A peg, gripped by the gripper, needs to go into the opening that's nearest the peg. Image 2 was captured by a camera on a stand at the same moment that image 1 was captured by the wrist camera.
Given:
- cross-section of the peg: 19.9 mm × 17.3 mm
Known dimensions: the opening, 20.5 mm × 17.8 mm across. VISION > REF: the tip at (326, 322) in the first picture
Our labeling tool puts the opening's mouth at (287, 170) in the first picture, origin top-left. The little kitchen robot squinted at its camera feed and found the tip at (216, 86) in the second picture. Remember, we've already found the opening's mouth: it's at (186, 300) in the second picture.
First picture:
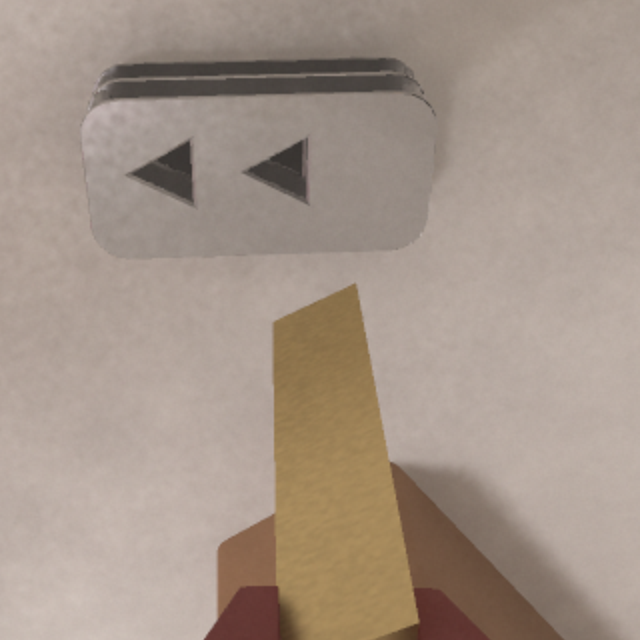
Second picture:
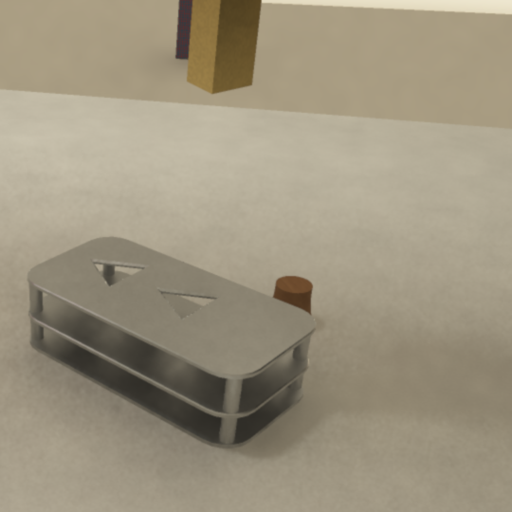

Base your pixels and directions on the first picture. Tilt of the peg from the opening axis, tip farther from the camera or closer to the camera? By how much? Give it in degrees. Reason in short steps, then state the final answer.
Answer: Tip at (326, 322)
50 mm back along its center line: (346, 494)
If it were straight, that would be at (359, 509)
The difference has a component of 16.3 px closer to the camera
At about 4.23 px/mm, that's 16.3 / 4.23 = 3.9 mm
Its rear end leans asin(3.9 / 50) = 4° that way, so its tip points farther from the camera
So: farther, 4°
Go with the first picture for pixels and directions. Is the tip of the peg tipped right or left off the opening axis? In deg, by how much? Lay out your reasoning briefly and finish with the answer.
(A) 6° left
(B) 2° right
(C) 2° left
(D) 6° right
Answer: Tip at (326, 322)
50 mm back along its center line: (346, 494)
If it were straight, that would be at (359, 509)
The difference has a component of 11.0 px left
At about 6.17 px/mm, that's 11.0 / 6.17 = 1.8 mm
Its rear end leans asin(1.8 / 50) = 2° that way, so its tip points right
So: B
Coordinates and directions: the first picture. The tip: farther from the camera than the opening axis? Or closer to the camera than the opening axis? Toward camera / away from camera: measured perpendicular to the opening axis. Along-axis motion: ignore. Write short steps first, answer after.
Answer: The first picture: tip at (326, 322), opening at (287, 170)
The second picture: tip at (216, 86), opening at (186, 300)
Let g be the gap along the axis, d the offset away from the first picture's camera, and s the offset to the right in the first picture
s ≈ 3.5 mm
In the first picture it looks 33.3 mm out along the axis: 0.46 g + 0.89 d - 0.01 s = 33.3
In the second picture it looks 64.5 mm out along the axis: 0.87 g - 0.44 d - 0.22 s = 64.5
Solving: g = 74.5 mm, d = -1.0 mm
So: closer
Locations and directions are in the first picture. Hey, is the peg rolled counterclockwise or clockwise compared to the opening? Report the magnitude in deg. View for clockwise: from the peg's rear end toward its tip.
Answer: clockwise, 1°
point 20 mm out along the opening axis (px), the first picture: (292, 204)
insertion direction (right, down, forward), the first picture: [-0.04, -0.51, 0.86]
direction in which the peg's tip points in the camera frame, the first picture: [0.01, -0.45, 0.89]
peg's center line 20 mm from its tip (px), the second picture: (223, 14)
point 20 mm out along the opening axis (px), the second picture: (190, 249)
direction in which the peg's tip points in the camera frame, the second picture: [-0.01, 0.87, 0.49]
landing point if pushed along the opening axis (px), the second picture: (197, 302)
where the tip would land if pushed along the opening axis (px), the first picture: (298, 165)
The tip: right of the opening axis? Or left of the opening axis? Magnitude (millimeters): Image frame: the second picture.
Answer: right, 3.7 mm
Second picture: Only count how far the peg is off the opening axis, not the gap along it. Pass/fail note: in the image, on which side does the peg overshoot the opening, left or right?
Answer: Right
